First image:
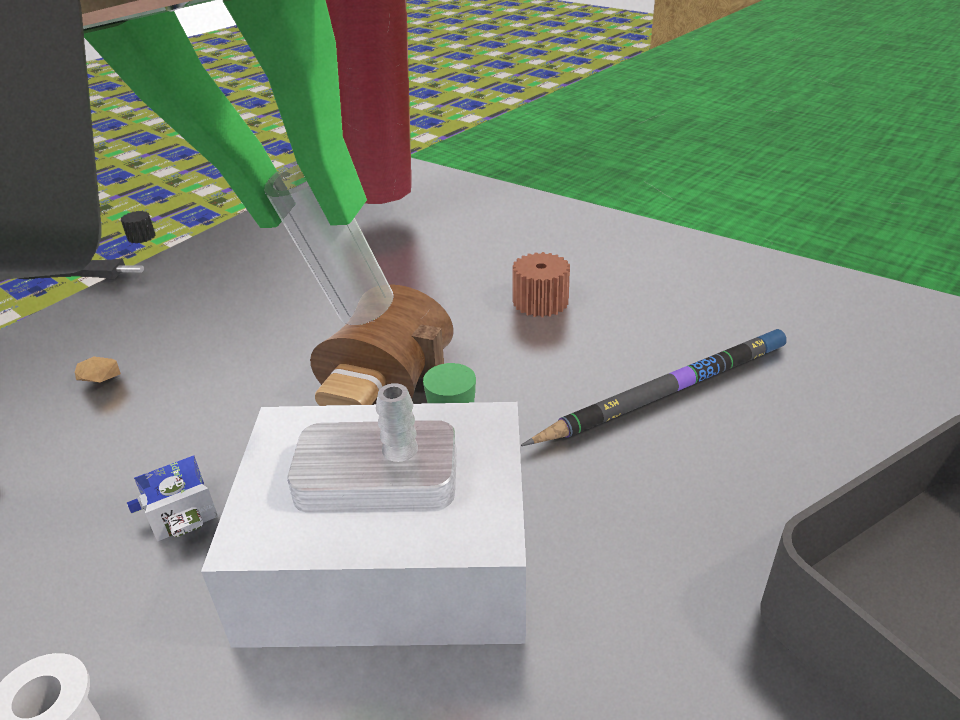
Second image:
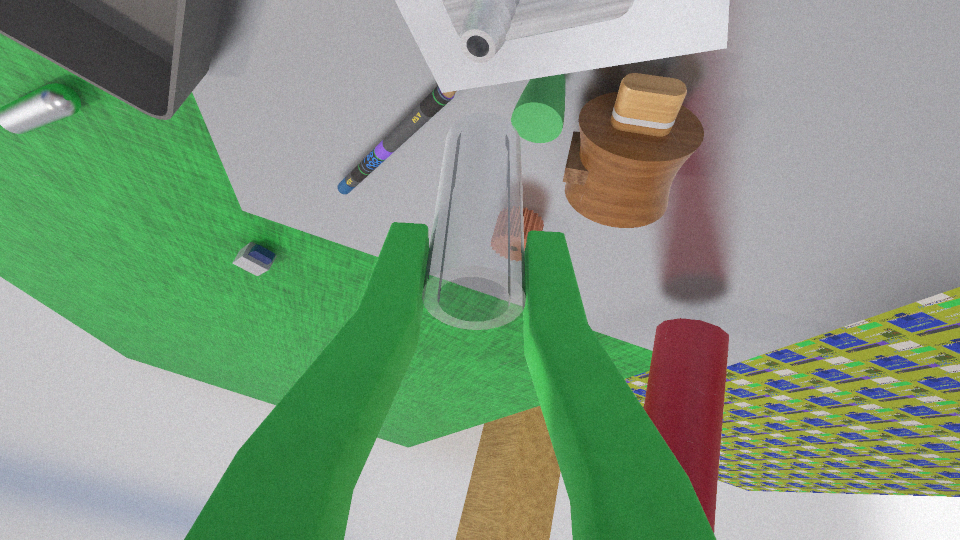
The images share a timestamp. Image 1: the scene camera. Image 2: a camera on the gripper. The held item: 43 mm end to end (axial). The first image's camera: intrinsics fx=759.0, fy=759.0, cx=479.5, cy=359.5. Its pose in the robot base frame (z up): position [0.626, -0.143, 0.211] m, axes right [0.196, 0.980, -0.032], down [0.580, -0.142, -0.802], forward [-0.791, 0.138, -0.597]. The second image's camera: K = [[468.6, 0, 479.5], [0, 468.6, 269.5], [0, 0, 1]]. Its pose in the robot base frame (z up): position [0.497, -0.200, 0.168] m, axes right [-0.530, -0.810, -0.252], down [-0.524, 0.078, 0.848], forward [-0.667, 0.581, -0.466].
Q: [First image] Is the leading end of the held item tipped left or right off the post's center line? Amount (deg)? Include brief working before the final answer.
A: Leading end at (366, 305)
30 mm back along its center line: (319, 219)
If it were straight, that would be at (352, 207)
The difference has a component of 34.5 px left
At about 3.93 px/mm, that's 34.5 / 3.93 = 8.8 mm
Its back end leans asin(8.8 / 30) = 17° that way, so its leading end points right
=> 17° right
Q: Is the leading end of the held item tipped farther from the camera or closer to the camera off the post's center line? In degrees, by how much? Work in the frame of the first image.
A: 4° farther
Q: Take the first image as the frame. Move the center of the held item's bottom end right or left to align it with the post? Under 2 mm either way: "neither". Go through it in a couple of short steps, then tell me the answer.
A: Leading end at (366, 305), post at (392, 392)
Gap along the axis ≈ 25.8 mm
Pushed straight on, it lands at (376, 377)
Its miss has a component of 13.8 px left
Scale that way ≈ 3.38 px/mm
Offset = 13.8 / 3.38 = 4.1 mm
=> Right
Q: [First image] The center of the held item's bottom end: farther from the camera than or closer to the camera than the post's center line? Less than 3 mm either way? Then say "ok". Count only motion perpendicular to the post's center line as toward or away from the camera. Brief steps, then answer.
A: The first image: leading end at (366, 305), post at (392, 392)
The second image: leading end at (483, 145), post at (477, 46)
Let g be the gap along the axis, d the offset away from the first image's camera, and s the offset to the right in the first image
s ≈ -4.1 mm
In the first image it looks 25.5 mm out along the axis: 0.78 g + 0.62 d + 0.01 s = 25.5
In the second image it looks 9.2 mm across the axis (right is positive): 0.79 d - 0.61 s = 9.2
Solving: g = 26.0 mm, d = 8.5 mm
=> Farther
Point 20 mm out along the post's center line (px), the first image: (385, 337)
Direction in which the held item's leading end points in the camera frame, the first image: [0.30, 0.68, 0.66]
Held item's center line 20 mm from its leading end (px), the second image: (479, 205)
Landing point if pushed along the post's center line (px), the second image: (509, 69)
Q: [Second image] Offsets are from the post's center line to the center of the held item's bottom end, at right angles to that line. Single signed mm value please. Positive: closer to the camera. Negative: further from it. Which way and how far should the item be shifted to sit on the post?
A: 2.5
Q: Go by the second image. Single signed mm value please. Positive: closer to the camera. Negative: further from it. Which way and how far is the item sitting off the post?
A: -2.5
